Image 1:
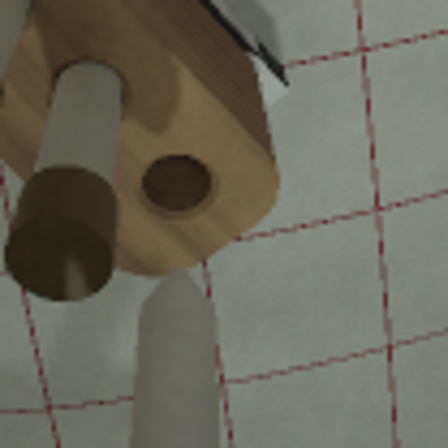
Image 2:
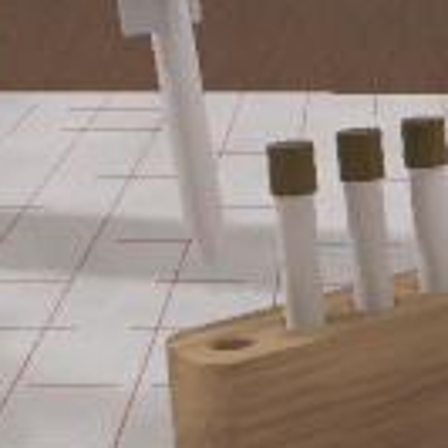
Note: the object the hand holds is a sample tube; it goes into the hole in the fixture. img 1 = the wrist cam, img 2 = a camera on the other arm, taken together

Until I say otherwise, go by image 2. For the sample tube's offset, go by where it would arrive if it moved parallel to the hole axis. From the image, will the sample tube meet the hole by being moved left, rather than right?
No
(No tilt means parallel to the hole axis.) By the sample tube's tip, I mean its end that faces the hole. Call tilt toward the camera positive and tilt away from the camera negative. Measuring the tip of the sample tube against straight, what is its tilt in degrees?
+2.3°
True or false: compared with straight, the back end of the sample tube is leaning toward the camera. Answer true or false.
false
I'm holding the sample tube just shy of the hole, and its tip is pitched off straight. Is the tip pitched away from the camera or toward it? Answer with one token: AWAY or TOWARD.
TOWARD
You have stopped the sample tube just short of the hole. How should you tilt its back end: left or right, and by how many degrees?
Right, 4.5°
